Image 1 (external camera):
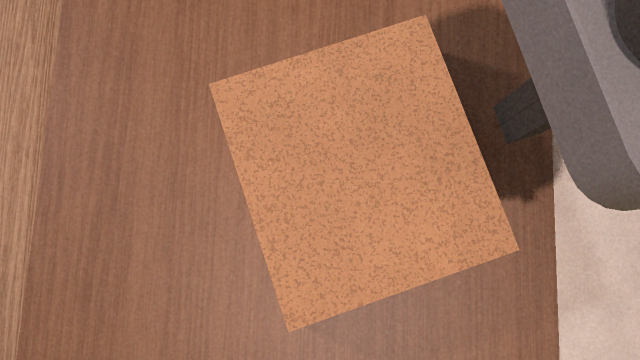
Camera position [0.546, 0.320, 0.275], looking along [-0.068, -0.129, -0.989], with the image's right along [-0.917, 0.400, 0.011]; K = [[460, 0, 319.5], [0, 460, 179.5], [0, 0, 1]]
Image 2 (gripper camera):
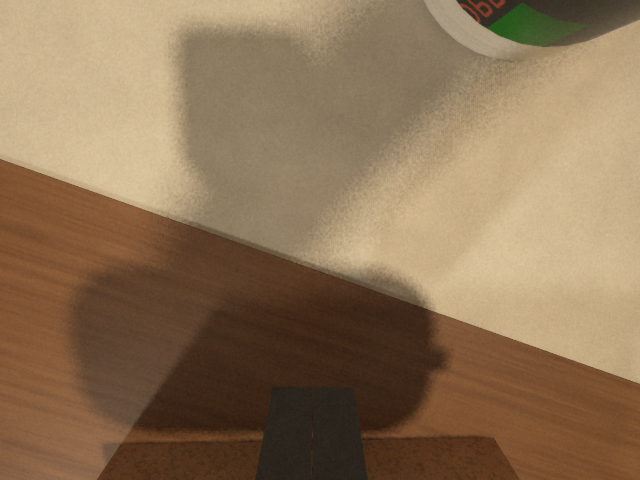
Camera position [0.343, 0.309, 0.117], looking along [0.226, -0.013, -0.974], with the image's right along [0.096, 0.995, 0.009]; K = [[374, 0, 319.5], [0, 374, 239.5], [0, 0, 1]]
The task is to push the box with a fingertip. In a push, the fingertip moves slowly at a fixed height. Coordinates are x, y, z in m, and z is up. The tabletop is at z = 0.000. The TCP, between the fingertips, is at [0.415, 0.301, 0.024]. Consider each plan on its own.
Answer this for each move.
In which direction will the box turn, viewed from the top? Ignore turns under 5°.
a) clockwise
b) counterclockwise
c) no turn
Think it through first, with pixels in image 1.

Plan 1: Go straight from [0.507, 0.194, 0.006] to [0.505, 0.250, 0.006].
Center of mass: [357, 170]
Path: [291, 33] to [331, 112]
Looking along the push, its line passes 0.004 m left of the center of mass.
That leaves almost no lever to turn it.
Answer: c

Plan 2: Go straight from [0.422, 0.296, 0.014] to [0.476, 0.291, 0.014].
Center of mass: [357, 170]
Path: [492, 123] to [406, 152]
Looking along the push, its line passes 0.002 m right of the center of mass.
That leaves almost no lever to turn it.
Answer: c

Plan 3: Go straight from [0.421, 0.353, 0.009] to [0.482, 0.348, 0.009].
Center of mass: [357, 170]
Path: [535, 212] to [436, 247]
Looking along the push, its line passes 0.056 m left of the center of mass.
Pushing on the left turns it clockwise.
Answer: a

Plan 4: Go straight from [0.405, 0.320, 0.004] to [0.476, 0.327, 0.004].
Center of mass: [357, 170]
Path: [529, 152] to [428, 210]
Looking along the push, its line passes 0.040 m left of the center of mass.
Pushing on the left turns it clockwise.
Answer: a

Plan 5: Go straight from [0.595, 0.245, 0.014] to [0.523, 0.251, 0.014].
Center of mass: [357, 170]
Path: [185, 159] to [304, 120]
Looking along the push, its line passes 0.038 m left of the center of mass.
Pushing on the left turns it clockwise.
Answer: a
